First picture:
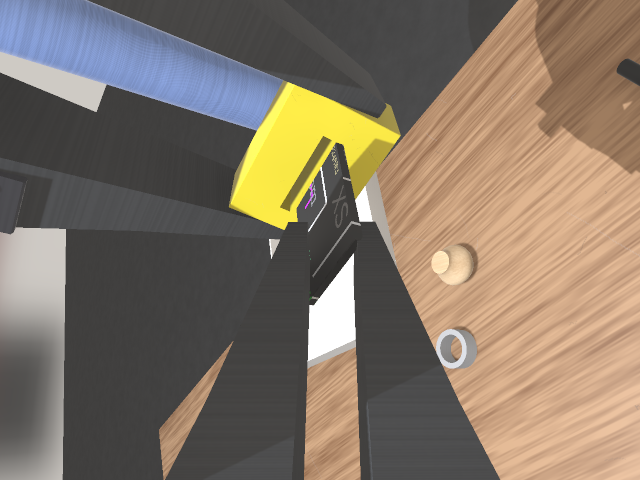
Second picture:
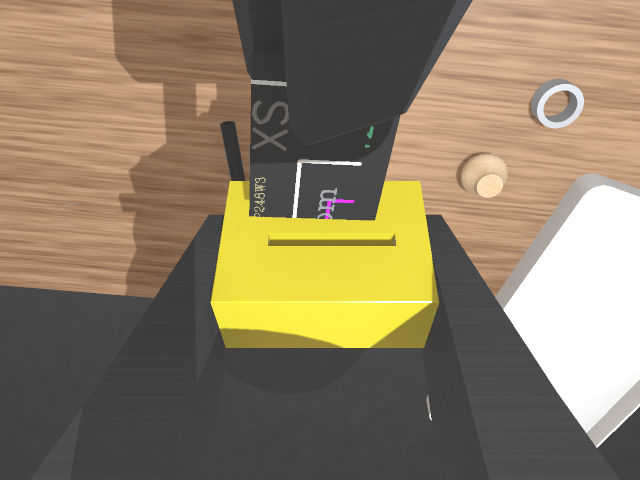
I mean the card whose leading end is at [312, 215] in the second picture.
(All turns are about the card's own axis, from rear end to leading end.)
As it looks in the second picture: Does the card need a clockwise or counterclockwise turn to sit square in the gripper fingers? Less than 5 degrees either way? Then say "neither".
counterclockwise
